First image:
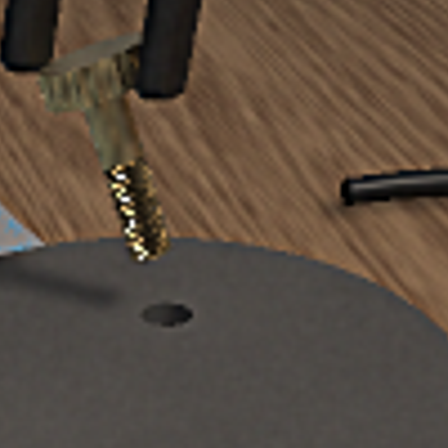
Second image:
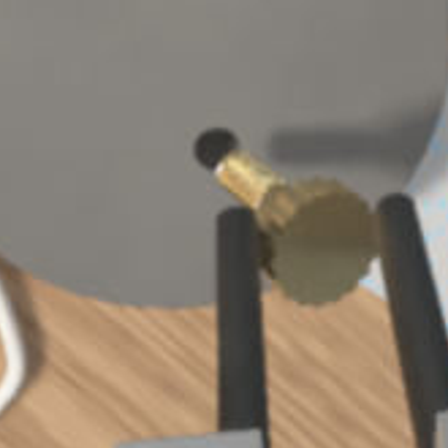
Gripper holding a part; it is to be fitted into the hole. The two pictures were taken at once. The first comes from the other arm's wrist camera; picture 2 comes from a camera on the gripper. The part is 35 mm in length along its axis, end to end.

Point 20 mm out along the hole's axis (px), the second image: (220, 193)
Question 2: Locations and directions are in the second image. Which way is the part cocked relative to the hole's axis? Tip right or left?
Left
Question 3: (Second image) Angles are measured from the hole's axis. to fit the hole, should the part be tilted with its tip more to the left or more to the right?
right
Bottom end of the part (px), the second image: (236, 170)
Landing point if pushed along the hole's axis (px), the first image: (149, 311)
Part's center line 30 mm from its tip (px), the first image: (100, 86)
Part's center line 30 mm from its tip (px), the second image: (311, 236)
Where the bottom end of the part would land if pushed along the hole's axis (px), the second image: (234, 147)
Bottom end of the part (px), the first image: (151, 253)
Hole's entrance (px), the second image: (217, 149)
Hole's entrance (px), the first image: (166, 314)
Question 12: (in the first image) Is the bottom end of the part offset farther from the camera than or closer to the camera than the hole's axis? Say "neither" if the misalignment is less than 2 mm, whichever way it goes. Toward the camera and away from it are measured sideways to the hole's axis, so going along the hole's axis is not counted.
neither
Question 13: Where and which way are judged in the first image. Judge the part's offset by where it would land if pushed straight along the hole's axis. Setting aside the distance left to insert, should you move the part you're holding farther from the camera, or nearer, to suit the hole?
Nearer
